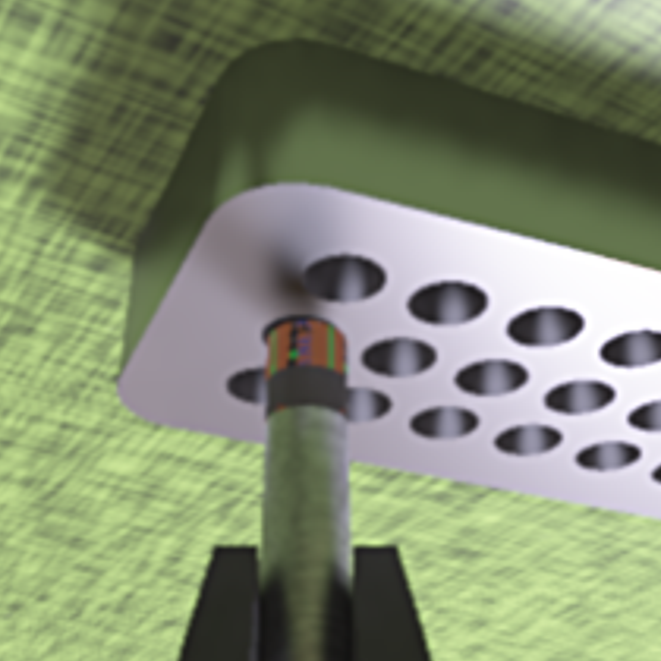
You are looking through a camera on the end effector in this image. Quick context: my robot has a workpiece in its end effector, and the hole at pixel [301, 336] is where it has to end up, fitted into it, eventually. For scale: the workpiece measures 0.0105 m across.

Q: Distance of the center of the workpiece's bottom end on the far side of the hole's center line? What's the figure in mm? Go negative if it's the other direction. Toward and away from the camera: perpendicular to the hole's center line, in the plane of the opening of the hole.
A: -5.4
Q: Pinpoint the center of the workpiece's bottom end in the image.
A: (307, 340)
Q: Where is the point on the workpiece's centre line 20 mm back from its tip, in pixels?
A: (306, 483)
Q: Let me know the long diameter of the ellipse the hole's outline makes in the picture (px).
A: 80
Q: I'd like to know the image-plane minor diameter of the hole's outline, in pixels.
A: 43
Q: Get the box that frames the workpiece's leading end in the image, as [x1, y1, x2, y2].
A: [268, 319, 345, 359]
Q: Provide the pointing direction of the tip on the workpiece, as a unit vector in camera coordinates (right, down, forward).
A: [0.00, -0.77, 0.64]
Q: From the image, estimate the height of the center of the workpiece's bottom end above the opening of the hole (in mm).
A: 3.9
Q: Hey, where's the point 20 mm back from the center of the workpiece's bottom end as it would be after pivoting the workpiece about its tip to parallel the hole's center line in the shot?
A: (306, 483)
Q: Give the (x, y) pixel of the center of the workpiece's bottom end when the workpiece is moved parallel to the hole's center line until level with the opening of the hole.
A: (307, 315)
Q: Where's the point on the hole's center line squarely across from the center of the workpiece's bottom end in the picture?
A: (300, 361)
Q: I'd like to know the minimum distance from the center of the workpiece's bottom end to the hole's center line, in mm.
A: 5.4
